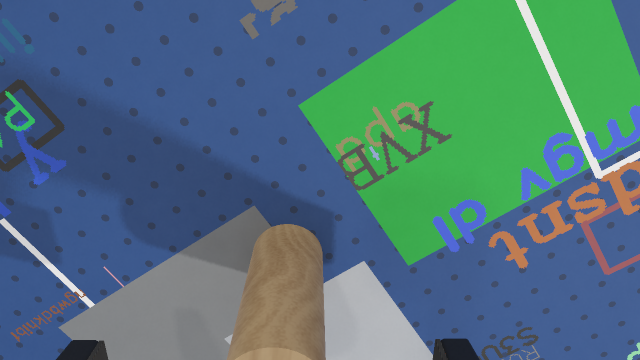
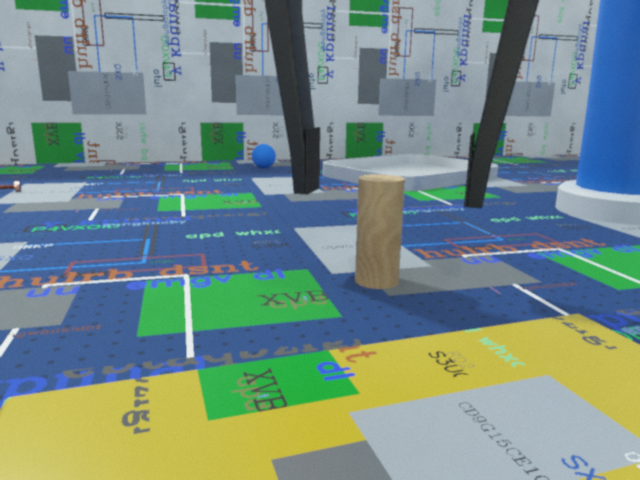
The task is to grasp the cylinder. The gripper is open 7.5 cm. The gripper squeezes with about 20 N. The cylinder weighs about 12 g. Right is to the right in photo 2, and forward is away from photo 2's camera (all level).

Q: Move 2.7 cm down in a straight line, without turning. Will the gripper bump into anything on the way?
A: No.
